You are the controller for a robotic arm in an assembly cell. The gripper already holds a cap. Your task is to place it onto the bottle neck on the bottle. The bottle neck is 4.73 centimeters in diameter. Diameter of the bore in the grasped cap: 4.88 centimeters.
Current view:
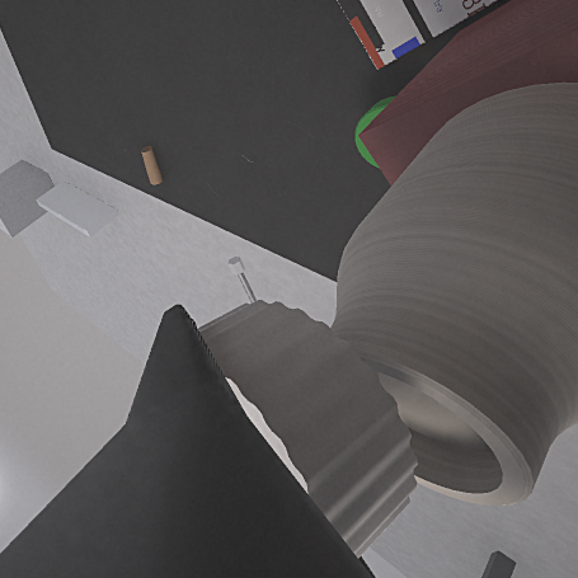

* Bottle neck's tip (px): [396, 427]
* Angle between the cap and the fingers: 60°
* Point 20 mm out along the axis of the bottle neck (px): [353, 501]
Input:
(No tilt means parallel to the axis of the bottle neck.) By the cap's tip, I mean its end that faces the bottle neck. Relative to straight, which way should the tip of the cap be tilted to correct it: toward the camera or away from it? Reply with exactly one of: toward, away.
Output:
toward
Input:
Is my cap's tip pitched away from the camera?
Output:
Yes.
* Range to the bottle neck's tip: 11.7 cm
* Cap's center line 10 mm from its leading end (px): [269, 426]
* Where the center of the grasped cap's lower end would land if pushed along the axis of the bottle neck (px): [320, 375]
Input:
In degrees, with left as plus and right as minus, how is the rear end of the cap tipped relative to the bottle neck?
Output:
+12°
